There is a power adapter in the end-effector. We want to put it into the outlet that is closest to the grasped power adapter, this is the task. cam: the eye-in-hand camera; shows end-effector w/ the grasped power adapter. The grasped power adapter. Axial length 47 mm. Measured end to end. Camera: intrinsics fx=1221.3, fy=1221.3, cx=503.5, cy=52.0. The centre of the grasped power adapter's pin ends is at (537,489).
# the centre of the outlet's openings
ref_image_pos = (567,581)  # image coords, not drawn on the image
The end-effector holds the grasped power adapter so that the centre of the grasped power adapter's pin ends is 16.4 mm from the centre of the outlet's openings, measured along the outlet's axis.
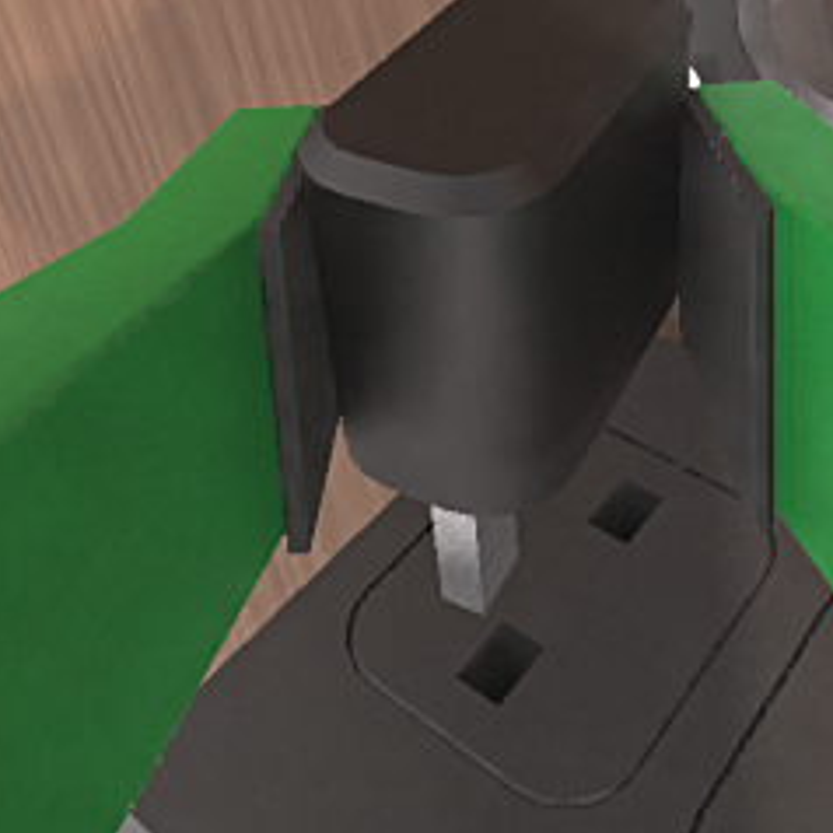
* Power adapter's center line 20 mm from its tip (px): (526,323)
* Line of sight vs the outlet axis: 38 degrees
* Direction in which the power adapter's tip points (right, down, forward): [0.06, 0.88, 0.48]
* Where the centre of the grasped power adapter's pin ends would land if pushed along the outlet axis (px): (542,606)
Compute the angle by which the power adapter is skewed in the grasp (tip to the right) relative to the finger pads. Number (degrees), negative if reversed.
1
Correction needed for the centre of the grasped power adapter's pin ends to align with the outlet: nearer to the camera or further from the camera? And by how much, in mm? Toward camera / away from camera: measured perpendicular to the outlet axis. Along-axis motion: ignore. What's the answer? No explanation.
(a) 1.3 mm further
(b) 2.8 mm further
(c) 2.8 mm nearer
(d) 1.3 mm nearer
b
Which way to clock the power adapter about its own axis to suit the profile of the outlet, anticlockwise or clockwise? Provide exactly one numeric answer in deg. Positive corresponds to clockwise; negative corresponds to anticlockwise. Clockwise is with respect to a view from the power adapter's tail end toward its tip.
10
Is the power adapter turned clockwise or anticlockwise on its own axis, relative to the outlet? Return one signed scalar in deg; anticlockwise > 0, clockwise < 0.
10
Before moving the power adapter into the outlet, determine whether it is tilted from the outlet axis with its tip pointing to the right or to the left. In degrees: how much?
1 degree right
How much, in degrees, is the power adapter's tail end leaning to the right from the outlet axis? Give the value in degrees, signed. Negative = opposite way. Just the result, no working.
-1
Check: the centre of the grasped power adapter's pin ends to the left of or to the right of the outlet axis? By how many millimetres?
2.6 mm left
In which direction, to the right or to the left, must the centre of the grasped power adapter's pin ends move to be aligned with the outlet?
Right
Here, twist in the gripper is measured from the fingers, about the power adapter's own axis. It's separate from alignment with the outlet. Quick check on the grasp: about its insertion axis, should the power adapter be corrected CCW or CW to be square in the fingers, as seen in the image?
CCW
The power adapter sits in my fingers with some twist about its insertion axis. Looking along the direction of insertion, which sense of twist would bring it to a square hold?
Counterclockwise
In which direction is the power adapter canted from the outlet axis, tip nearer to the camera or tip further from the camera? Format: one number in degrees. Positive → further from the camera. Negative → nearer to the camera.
0
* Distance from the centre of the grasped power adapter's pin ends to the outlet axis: 3.8 mm
